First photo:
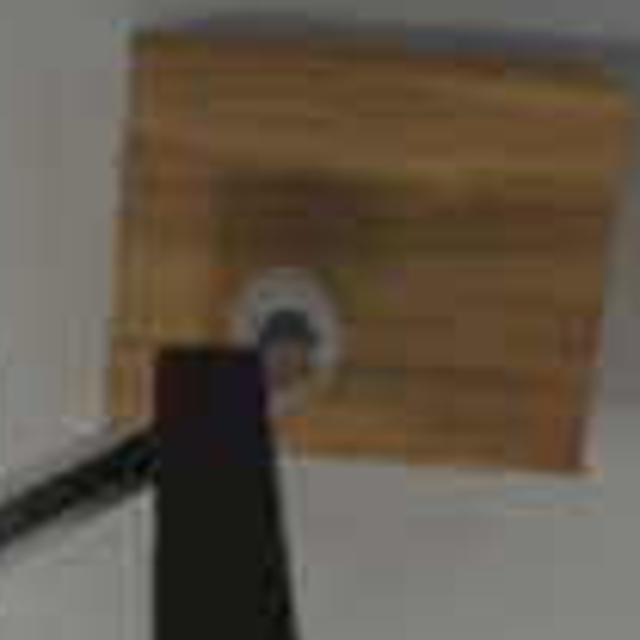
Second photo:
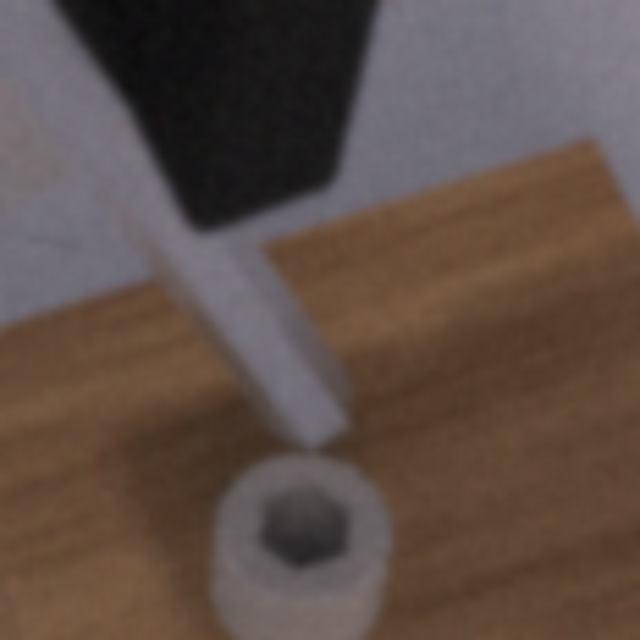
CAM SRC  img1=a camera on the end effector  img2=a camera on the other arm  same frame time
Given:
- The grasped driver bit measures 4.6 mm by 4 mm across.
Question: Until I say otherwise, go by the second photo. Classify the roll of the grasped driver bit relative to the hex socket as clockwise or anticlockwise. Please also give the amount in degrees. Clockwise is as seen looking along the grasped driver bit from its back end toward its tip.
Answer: Anticlockwise, 4°

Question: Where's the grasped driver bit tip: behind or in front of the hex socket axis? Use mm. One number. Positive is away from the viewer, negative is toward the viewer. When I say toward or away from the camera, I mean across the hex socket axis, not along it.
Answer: 0.0

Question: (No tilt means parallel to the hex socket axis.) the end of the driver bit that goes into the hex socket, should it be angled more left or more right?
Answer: left

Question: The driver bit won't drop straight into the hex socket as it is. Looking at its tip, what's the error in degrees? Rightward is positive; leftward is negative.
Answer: +20°

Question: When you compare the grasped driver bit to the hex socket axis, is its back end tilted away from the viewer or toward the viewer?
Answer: Toward

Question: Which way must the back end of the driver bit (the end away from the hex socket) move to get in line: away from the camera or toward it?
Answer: Away from the camera

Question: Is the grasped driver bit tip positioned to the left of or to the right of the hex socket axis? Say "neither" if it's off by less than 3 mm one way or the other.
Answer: neither
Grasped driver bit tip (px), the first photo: (292, 370)
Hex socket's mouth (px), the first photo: (286, 339)
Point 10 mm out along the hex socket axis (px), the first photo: (294, 367)
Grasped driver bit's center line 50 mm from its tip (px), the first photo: (36, 506)
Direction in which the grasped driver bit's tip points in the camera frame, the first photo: [0.35, -0.19, 0.92]
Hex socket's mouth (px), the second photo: (304, 527)
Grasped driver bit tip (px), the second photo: (314, 409)
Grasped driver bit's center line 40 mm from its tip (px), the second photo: (30, 16)
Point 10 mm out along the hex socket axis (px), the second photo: (317, 429)
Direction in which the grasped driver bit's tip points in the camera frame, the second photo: [0.36, 0.28, 0.89]
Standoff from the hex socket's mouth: 11.9 mm
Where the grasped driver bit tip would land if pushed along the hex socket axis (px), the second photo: (299, 526)
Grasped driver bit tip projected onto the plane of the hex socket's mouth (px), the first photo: (283, 337)
